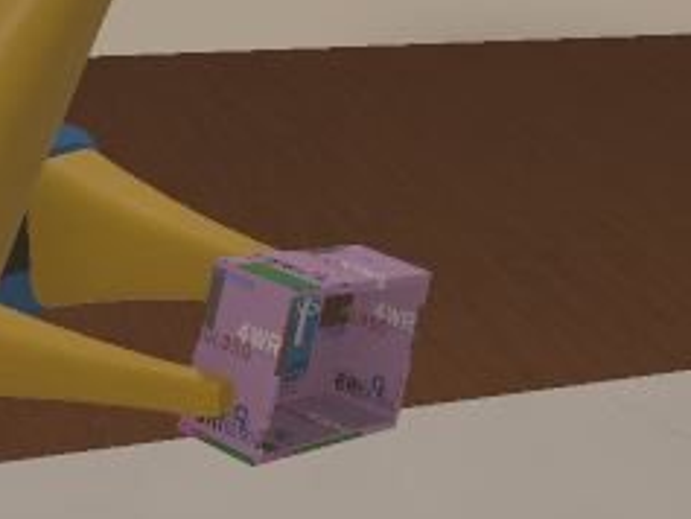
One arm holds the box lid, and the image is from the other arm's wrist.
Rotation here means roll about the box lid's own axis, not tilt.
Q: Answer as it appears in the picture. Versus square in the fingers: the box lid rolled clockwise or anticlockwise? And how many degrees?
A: 12 degrees clockwise
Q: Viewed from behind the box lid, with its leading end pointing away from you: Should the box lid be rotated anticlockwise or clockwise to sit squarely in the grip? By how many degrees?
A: 12 degrees clockwise
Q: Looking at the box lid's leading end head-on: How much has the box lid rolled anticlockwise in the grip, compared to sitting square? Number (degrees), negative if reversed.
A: -12
